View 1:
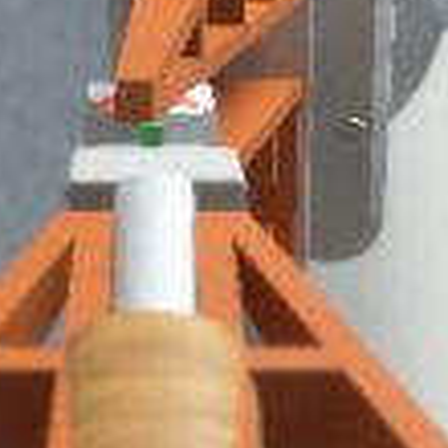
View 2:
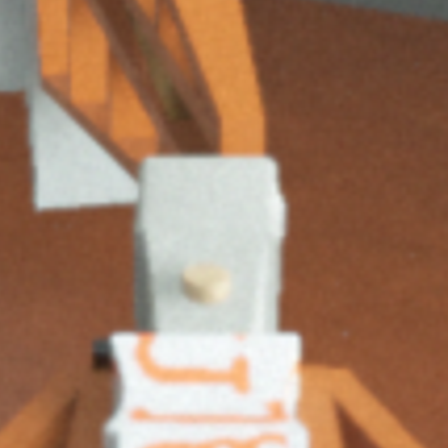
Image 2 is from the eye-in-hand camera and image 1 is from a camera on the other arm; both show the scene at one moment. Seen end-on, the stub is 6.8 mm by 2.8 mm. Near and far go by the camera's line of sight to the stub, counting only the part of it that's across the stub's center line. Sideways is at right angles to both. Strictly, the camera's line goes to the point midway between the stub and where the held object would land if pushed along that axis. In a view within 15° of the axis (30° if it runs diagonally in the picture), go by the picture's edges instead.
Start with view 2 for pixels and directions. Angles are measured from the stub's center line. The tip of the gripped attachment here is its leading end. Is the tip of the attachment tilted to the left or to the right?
The tip is tilted to the right.
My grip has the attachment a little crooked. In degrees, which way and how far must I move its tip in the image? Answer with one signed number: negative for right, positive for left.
10°
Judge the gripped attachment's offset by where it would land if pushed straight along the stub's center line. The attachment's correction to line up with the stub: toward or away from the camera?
Away
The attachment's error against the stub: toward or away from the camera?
Toward
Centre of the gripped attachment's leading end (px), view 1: (156, 244)
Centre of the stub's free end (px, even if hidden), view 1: (153, 184)
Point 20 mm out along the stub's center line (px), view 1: (153, 107)
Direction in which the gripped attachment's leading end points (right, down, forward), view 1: [0.01, 0.25, -0.97]
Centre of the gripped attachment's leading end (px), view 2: (206, 235)
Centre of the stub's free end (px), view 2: (270, 226)
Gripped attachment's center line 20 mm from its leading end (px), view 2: (205, 347)
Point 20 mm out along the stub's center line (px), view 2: (318, 331)
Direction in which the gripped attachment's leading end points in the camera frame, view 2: [0.01, -0.55, 0.83]
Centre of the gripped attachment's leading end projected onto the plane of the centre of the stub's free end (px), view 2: (204, 229)
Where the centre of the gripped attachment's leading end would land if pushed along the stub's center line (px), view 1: (156, 250)
